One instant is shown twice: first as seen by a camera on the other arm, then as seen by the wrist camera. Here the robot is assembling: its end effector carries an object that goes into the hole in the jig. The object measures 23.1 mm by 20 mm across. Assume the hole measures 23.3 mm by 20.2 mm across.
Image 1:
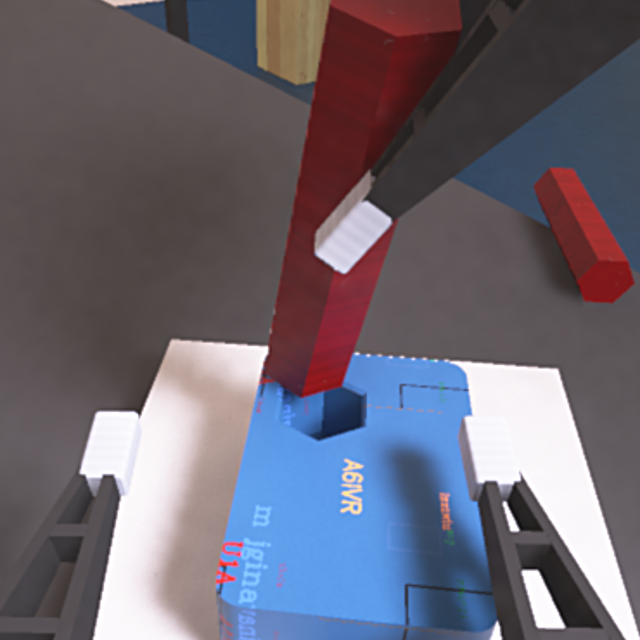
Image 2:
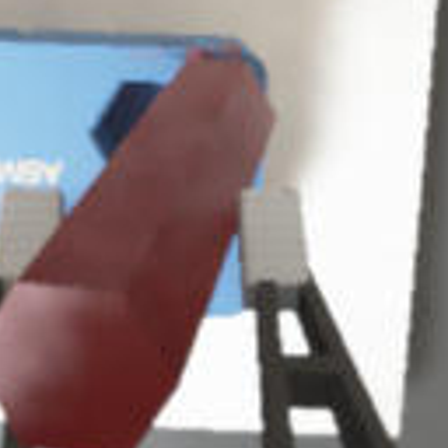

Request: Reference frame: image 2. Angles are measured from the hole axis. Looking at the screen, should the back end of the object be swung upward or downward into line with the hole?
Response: upward
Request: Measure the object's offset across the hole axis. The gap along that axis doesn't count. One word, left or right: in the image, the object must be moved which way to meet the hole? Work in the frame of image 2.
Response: left
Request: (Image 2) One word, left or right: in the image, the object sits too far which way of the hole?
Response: right
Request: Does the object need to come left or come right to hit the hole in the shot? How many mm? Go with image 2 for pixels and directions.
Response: Left, 11.9 mm
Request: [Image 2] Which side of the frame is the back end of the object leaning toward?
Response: Left
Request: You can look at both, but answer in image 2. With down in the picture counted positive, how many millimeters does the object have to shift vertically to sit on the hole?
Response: 4.9 mm
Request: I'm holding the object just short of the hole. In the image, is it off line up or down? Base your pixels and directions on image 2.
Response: up
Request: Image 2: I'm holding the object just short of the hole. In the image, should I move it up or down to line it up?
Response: down
